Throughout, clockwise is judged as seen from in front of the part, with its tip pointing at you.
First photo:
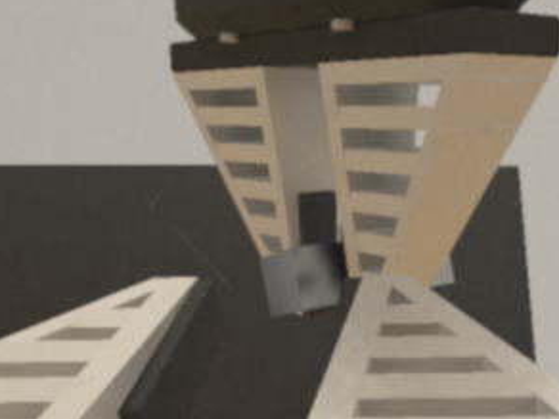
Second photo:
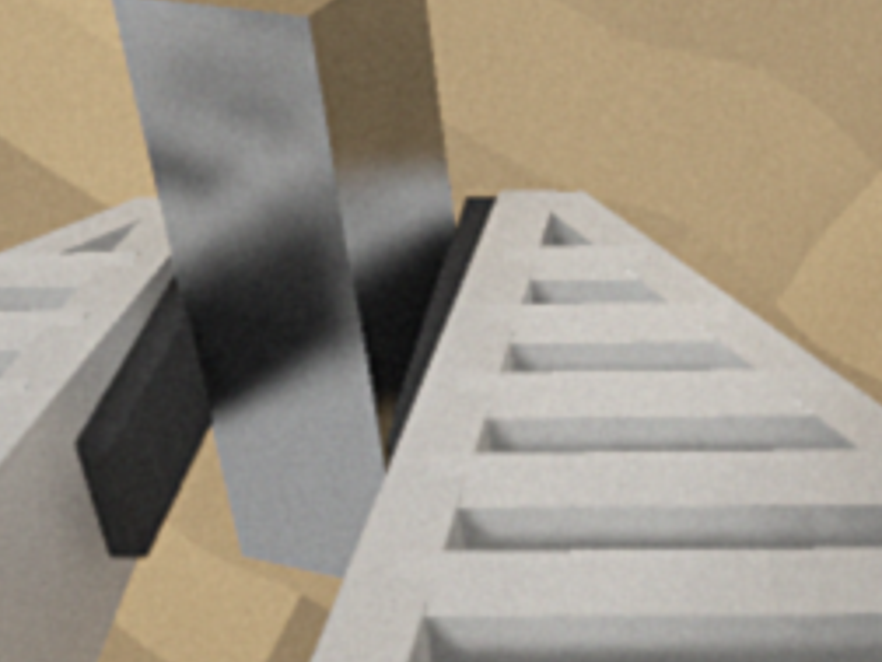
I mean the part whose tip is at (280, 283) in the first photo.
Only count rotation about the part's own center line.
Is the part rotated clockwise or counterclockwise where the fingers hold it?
Counterclockwise
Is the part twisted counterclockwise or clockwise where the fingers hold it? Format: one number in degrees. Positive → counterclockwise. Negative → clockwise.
17
